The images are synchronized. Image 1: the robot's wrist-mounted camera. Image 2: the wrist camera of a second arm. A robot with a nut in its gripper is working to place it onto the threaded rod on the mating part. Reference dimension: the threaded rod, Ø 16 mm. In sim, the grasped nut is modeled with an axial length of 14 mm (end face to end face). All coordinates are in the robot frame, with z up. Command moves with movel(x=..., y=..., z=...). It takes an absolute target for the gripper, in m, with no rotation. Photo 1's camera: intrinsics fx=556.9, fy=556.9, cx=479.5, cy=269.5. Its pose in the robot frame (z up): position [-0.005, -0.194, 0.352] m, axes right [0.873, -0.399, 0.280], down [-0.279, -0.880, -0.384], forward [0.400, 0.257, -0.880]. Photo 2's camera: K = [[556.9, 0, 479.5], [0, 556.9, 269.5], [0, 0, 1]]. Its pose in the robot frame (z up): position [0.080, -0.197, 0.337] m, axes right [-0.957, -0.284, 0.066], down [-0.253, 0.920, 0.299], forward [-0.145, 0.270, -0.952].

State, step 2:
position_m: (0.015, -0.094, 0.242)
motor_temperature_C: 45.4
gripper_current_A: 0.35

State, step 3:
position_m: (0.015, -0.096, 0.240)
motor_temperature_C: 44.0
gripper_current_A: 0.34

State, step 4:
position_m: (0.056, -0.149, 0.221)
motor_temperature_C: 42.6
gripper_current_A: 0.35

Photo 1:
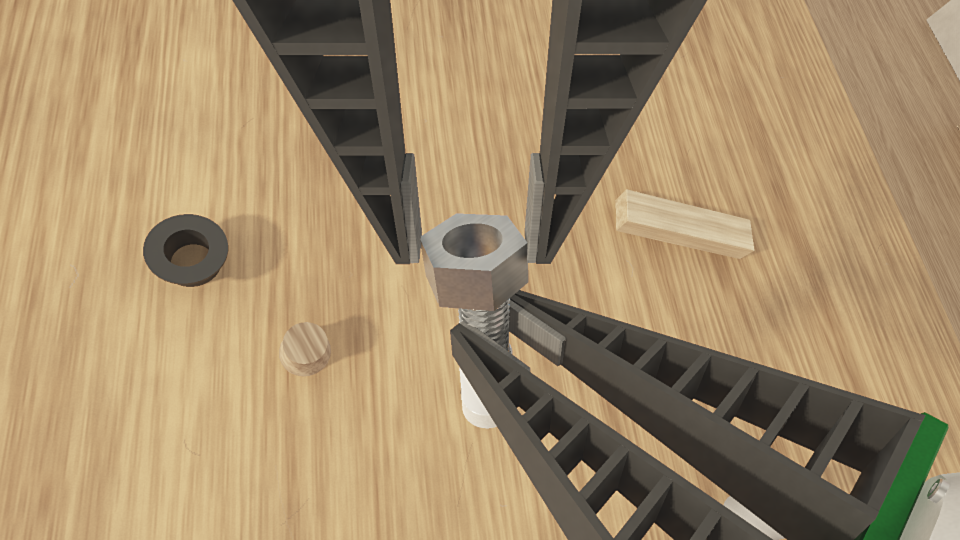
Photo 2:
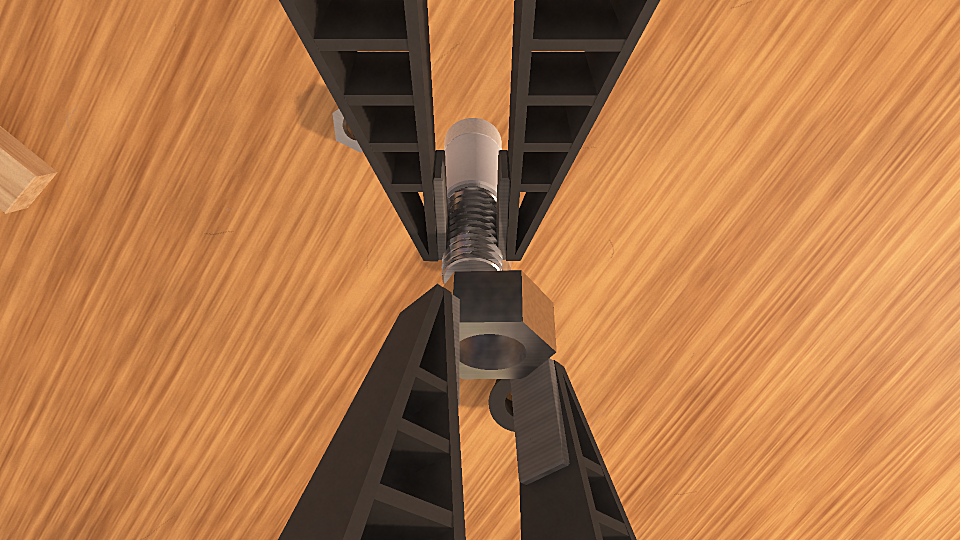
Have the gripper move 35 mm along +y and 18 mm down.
movel(x=0.056, y=-0.114, z=0.203)

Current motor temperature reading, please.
42.6 C

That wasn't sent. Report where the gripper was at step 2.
(0.015, -0.094, 0.242)

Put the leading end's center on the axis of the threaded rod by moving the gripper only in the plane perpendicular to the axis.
movel(x=0.060, y=-0.146, z=0.220)
